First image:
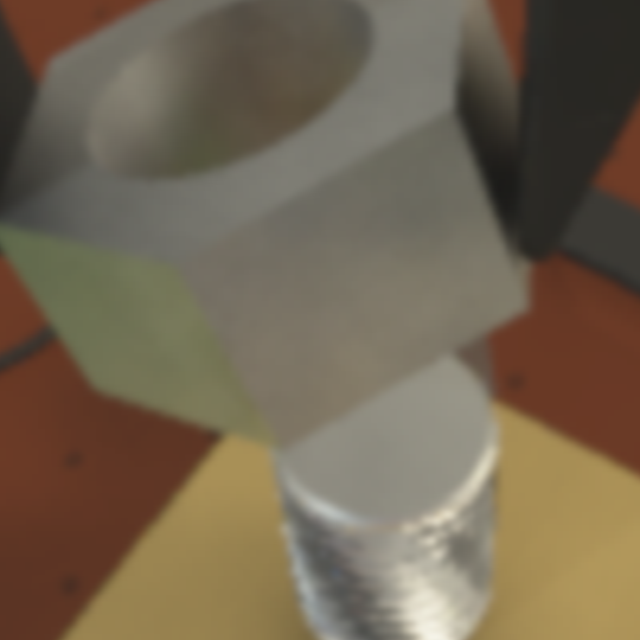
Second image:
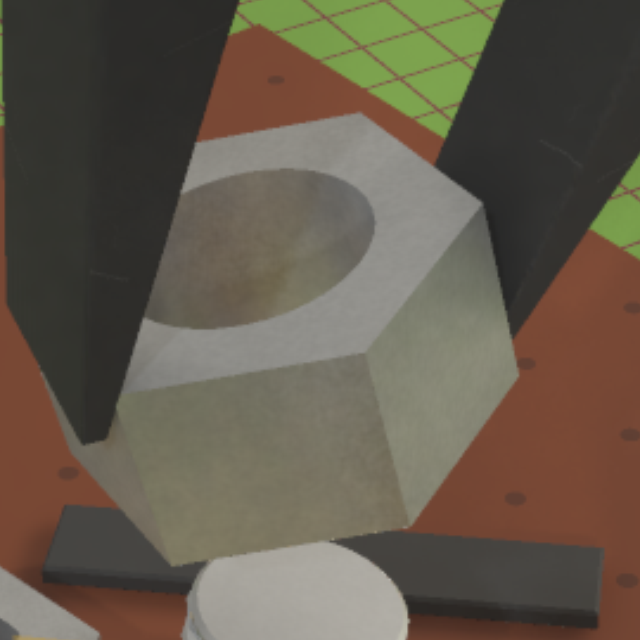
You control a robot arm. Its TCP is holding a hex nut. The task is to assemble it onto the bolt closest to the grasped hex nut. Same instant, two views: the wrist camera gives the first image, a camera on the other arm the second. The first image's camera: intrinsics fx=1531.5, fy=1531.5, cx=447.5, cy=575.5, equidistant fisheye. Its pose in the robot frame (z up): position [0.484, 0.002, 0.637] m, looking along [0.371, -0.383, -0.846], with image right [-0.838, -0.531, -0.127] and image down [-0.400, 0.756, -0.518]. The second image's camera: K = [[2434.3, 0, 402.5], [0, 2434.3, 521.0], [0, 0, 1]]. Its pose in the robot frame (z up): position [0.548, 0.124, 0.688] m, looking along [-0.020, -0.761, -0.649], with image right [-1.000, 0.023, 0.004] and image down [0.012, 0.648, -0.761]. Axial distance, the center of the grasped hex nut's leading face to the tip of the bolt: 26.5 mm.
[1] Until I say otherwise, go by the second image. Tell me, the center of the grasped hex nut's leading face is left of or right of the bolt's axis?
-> Left

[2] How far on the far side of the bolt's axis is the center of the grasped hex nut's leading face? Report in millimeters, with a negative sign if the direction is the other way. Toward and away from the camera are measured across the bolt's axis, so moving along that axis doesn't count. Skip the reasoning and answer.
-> -3

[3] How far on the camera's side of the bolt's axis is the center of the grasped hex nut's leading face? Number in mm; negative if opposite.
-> 3

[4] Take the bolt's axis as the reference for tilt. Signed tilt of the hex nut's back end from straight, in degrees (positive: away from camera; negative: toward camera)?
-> -2.7°

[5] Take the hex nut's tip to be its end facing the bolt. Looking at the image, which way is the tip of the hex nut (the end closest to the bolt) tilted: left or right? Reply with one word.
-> right

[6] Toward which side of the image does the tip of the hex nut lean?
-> Right
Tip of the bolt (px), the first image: [383, 425]
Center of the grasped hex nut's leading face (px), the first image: [317, 261]
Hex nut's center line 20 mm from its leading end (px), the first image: [229, 82]
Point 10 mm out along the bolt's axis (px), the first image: [380, 369]
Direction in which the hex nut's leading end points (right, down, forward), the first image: [0.29, 0.58, 0.76]
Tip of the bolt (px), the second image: [300, 604]
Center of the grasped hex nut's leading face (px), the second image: [293, 416]
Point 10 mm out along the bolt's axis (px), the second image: [313, 532]
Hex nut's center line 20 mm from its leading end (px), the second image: [244, 249]
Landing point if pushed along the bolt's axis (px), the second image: [260, 616]
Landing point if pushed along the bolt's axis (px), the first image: [335, 424]

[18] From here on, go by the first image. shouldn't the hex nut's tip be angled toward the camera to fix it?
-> no

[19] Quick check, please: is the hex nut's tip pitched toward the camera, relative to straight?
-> Yes
